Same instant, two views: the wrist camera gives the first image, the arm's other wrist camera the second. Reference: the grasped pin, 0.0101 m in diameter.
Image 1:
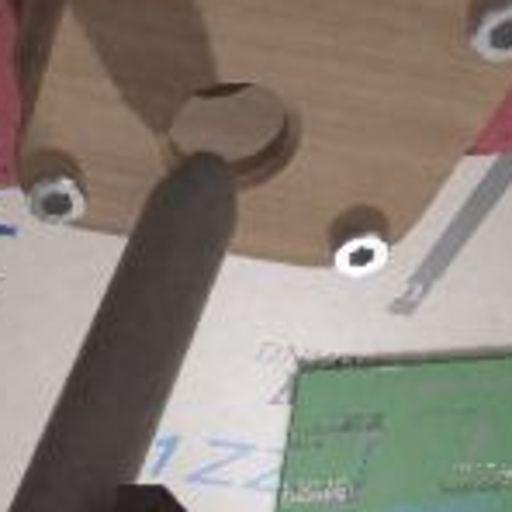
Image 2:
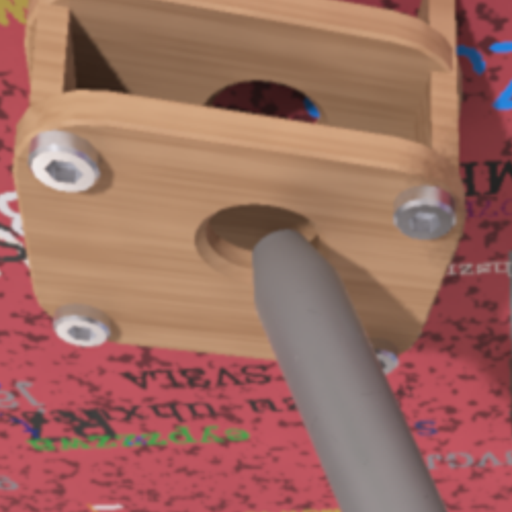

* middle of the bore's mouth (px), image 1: x=230, y=139
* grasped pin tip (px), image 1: x=207, y=174
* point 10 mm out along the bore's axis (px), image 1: x=239, y=206
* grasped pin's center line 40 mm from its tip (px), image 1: x=86, y=463
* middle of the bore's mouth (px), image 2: x=262, y=247
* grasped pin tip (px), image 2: x=279, y=250
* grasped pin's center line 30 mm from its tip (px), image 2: x=378, y=475
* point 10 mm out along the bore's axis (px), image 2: x=261, y=324
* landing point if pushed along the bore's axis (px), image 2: x=279, y=232
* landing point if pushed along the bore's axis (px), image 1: x=206, y=159

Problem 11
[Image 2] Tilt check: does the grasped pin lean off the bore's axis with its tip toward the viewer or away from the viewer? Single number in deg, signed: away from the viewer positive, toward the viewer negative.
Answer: +5.4

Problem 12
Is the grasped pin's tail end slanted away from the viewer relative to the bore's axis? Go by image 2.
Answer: no

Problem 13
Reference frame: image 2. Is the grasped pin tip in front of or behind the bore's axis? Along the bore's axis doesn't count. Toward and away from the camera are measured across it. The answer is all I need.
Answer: in front

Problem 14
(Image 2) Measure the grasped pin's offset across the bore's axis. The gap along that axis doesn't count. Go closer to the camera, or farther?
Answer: Farther.

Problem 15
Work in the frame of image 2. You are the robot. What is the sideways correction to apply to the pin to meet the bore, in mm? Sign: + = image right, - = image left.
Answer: -1.8 mm

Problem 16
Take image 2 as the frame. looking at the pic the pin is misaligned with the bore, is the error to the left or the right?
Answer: to the right

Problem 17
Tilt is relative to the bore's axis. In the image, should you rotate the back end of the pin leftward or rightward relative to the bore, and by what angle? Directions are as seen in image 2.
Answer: Leftward, 21.0°

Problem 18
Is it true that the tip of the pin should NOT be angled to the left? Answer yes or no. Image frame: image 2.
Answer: yes
